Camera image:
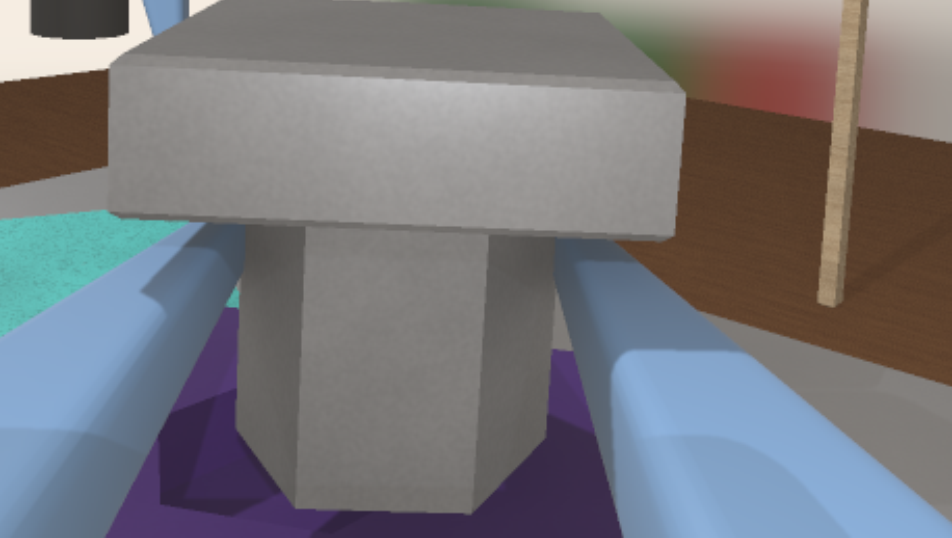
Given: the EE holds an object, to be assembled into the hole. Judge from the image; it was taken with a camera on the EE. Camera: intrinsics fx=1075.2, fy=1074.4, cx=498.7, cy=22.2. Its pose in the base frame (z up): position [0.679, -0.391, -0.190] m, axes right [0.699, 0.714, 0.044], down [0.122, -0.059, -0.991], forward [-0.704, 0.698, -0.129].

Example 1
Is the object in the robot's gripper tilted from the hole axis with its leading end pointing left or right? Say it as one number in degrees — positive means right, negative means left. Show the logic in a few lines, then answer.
Leading end at [391, 433]
50 mm back along its center line: [410, 58]
If it were straight, that would be at [404, 57]
The difference has a component of 6.3 px right
At about 8.0 px/mm, that's 6.3 / 8.0 = 0.8 mm
Its top leans asin(0.8 / 50) = 1° that way, so its leading end points left
=> -1

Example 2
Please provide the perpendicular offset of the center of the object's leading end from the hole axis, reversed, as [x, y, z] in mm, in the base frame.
[-6.4, -9.2, 0.0]

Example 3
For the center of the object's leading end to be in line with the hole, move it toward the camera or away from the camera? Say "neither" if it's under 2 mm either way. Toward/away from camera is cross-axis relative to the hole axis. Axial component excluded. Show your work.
Leading end at [391, 433], hole at [305, 440]
Gap along the axis ≈ 0.5 mm
Pushed straight in, it lands at [391, 436]
Its miss has a component of 1.9 px away from the camera
Scale that way ≈ 3.93 px/mm
Offset = 1.9 / 3.93 = 0.5 mm
=> neither

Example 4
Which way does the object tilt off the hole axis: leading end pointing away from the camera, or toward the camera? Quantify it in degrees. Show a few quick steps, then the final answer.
Leading end at [391, 433]
50 mm back along its center line: [410, 58]
If it were straight, that would be at [404, 57]
The difference has a component of 0.4 px toward the camera
At about 1.36 px/mm, that's 0.4 / 1.36 = 0.3 mm
Its top leans asin(0.3 / 50) = 0° that way
=> 0 deg

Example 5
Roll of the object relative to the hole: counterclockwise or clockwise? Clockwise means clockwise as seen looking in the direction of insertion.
Counterclockwise

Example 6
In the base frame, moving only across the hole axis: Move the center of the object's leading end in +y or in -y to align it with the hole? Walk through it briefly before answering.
Move right ≈ -11.2 mm, along [0.61, 0.80, 0.00]
Move away from the camera ≈ -0.5 mm, along [-0.80, 0.61, 0.00]
y: -11.2 × 0.8 + -0.5 × 0.61 = -9.3 mm
=> -y

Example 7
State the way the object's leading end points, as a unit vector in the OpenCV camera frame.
[-0.06, 0.99, 0.13]
